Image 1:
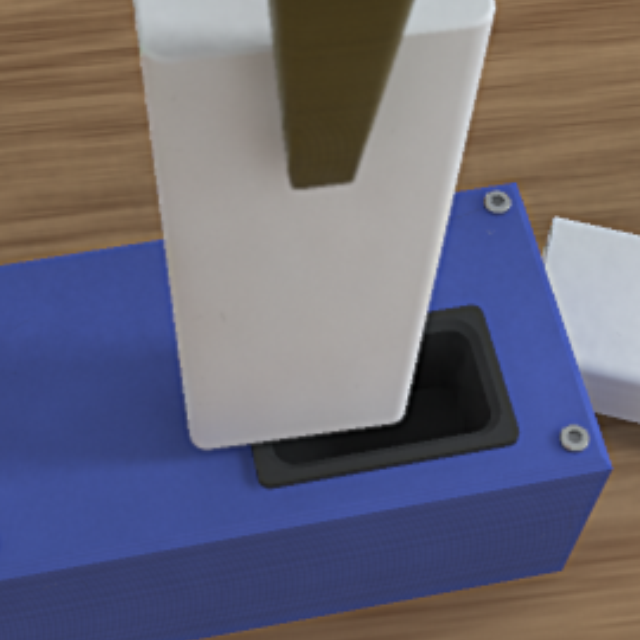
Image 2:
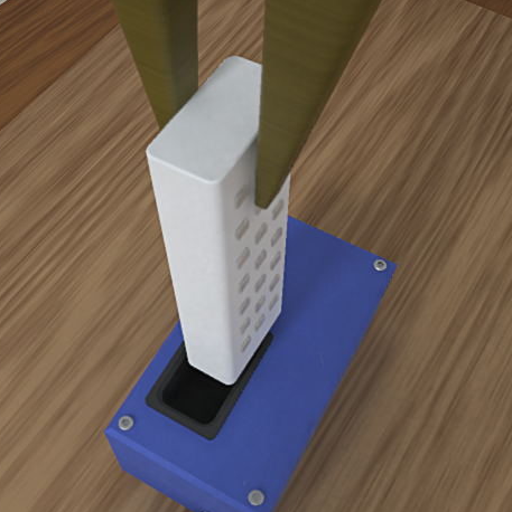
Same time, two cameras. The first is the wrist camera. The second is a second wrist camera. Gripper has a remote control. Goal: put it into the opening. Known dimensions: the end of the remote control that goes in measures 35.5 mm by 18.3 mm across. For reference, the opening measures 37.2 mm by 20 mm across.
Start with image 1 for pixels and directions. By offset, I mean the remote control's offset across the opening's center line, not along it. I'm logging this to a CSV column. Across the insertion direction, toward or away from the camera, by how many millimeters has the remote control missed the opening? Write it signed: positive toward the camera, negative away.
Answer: 1.7
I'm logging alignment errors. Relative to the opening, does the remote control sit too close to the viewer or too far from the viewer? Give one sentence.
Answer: It sits too close to the viewer.
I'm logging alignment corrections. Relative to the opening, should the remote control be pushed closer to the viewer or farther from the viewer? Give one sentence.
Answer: It should be pushed farther from the viewer.
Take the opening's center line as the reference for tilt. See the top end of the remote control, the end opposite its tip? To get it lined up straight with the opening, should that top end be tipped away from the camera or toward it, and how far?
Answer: Away from the camera, 3 degrees.
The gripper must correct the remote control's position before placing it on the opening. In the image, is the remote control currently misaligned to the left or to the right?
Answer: To the left
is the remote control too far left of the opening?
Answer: yes
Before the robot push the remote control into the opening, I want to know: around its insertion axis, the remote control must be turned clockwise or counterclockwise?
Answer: Counterclockwise
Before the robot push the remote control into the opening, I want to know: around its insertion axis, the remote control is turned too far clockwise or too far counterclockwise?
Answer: Too far clockwise
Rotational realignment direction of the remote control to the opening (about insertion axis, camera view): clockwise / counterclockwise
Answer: counterclockwise
